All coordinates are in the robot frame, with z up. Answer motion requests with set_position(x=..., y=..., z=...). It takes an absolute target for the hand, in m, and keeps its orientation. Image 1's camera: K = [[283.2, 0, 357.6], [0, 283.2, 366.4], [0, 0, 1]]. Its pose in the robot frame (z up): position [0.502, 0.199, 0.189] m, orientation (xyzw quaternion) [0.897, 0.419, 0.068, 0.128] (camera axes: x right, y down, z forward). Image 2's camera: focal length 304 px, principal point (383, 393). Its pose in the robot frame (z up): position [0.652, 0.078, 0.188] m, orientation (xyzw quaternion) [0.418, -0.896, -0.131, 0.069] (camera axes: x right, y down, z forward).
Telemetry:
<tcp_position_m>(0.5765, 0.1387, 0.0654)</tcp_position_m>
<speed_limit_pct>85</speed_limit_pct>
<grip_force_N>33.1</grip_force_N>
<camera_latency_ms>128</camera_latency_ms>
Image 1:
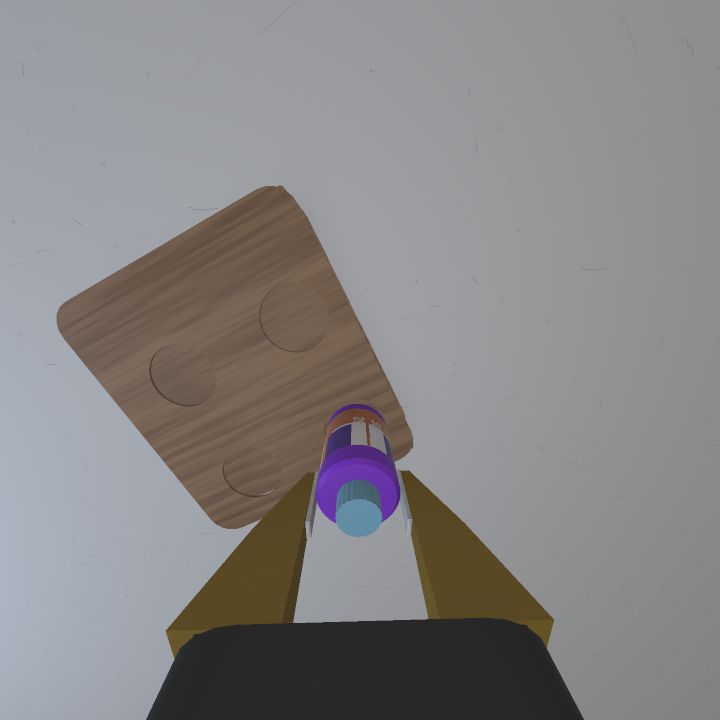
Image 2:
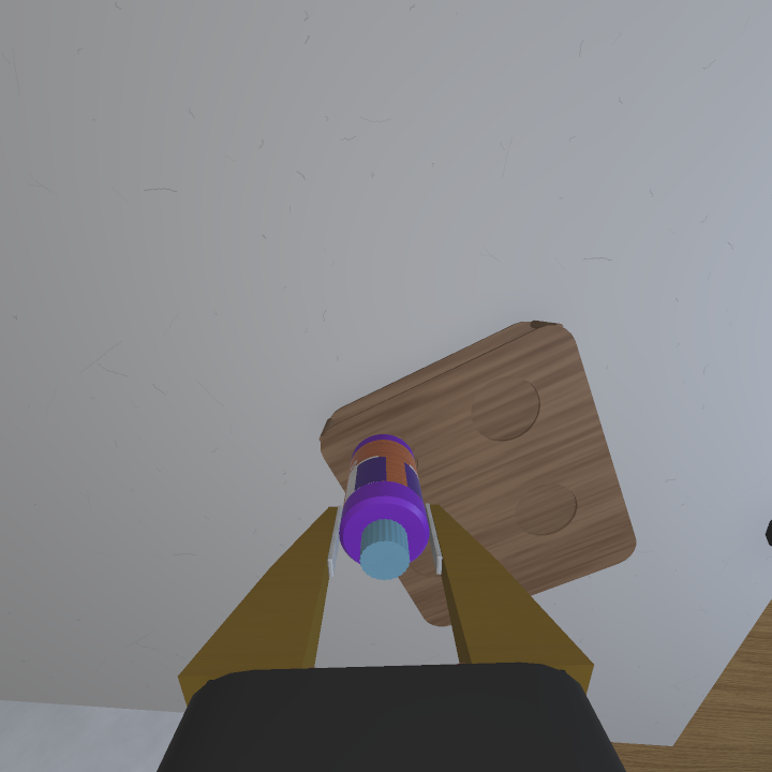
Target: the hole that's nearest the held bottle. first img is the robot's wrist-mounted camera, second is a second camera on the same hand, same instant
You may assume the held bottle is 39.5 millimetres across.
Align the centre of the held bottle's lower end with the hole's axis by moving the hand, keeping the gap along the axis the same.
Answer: set_position(x=0.5740, y=0.1388, z=0.0654)

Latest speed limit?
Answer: 85%
